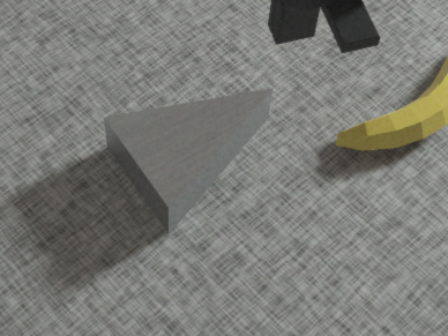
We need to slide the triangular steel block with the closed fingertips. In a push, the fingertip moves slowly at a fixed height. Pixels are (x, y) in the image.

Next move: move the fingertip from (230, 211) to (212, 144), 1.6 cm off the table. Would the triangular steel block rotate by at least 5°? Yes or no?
Yes
